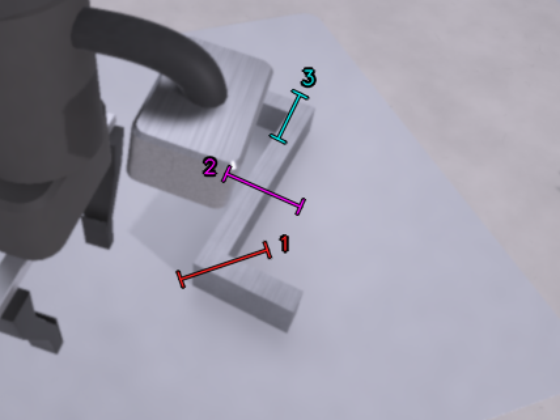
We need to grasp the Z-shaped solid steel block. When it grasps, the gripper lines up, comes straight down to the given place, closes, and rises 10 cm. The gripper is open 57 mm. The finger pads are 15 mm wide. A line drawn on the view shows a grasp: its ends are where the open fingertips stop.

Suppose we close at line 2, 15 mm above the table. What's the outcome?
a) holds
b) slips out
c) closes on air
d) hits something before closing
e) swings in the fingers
a
